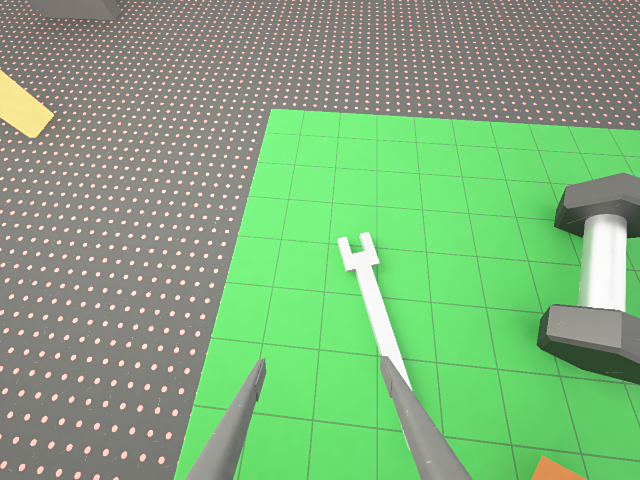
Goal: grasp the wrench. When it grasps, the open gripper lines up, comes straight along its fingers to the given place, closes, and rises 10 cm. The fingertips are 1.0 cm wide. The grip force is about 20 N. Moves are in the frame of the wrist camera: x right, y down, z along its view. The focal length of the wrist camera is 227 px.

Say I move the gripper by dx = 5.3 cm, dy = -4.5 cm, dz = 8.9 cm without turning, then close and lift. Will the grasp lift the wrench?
No

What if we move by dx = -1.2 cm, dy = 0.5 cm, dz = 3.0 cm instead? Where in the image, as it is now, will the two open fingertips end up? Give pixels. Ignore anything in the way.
(258, 347) and (350, 344)

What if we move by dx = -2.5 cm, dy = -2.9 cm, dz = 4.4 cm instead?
(246, 292) and (330, 289)

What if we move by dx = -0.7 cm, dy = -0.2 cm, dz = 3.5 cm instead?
(268, 334) and (357, 331)

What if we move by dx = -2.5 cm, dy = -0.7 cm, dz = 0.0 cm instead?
(220, 352) and (334, 349)

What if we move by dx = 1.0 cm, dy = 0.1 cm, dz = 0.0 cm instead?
(284, 366) and (399, 363)

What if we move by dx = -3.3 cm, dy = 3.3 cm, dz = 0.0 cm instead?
(205, 426) and (319, 423)

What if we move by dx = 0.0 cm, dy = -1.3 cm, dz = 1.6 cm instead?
(272, 328) and (373, 326)
